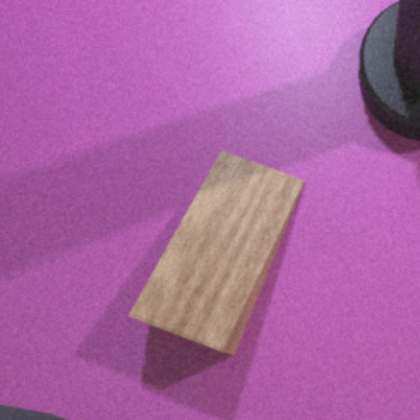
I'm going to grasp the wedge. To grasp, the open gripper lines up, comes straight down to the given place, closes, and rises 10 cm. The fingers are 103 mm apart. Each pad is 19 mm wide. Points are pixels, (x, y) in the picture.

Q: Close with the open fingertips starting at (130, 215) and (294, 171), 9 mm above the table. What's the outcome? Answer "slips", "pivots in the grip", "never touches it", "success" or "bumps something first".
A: slips
